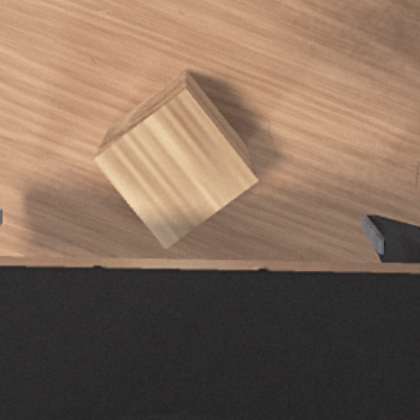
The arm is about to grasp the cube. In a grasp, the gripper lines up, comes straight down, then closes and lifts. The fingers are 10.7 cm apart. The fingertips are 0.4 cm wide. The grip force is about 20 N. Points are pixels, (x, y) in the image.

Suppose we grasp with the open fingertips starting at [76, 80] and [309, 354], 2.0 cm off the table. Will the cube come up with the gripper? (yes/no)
yes
